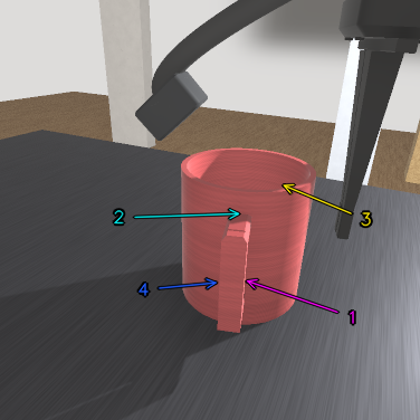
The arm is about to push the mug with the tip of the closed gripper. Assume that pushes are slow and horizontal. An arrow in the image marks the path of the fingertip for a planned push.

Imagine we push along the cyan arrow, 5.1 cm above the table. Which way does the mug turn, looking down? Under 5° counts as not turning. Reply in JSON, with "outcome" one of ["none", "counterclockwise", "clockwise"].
{"outcome": "clockwise"}
